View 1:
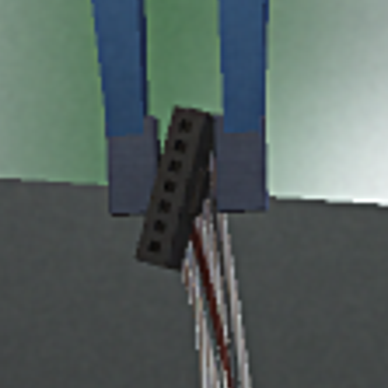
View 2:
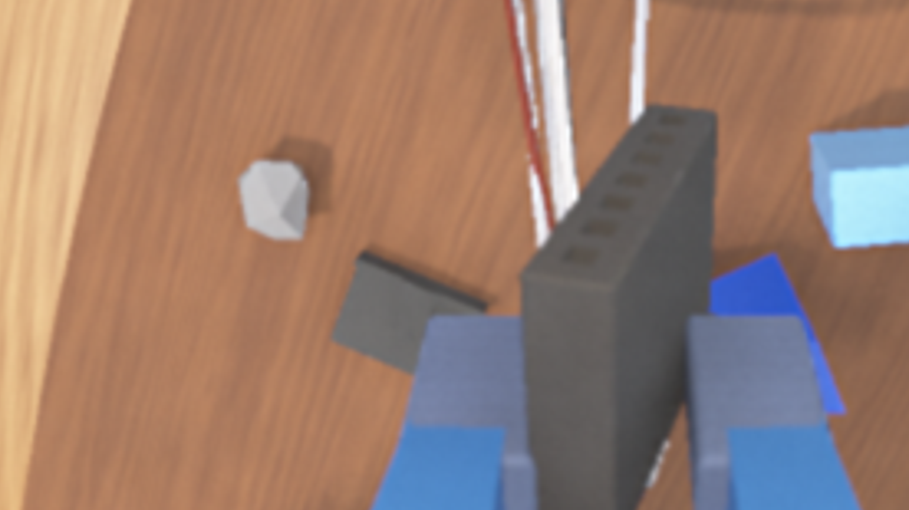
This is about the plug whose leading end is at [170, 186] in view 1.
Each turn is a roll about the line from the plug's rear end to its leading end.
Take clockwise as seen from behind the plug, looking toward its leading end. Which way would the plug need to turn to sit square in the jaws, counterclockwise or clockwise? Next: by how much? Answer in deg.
Clockwise, 16.6°

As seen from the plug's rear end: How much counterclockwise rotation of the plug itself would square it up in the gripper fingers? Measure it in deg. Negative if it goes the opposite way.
-16.6

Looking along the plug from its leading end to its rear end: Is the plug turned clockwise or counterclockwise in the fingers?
Clockwise

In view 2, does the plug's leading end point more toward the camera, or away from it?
Toward
